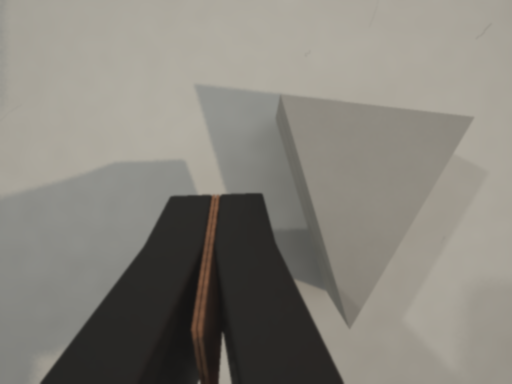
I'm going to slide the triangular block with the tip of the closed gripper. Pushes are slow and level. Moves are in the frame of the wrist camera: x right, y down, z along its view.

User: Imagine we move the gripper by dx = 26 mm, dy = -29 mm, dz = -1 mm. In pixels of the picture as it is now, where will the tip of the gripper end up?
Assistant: (331, 112)

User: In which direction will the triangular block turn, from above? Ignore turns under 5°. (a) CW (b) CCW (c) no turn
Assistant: a
